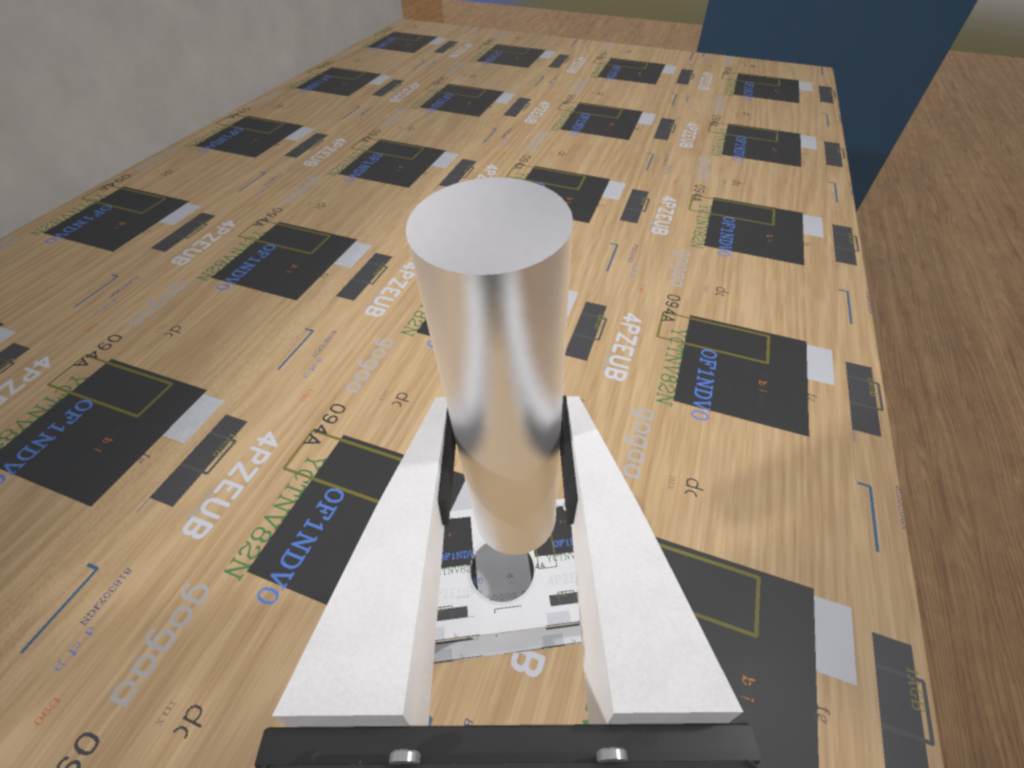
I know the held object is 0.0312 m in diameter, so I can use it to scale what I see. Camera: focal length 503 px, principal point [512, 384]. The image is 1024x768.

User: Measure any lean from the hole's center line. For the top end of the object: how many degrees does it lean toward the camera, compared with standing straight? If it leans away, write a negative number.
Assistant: +2.0°
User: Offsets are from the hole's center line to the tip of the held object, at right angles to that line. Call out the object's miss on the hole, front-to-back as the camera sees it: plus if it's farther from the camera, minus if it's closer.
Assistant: -11.6 mm
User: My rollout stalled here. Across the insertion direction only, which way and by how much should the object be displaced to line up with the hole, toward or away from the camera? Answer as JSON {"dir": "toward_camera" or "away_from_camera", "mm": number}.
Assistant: {"dir": "away_from_camera", "mm": 11.6}
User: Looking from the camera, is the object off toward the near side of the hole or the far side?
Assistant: Near side
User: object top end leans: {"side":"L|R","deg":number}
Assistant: {"side":"L","deg":2.8}
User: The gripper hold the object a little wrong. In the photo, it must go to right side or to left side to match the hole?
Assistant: Left side
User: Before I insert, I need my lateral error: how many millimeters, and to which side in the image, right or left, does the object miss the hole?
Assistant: 6.0 mm, right
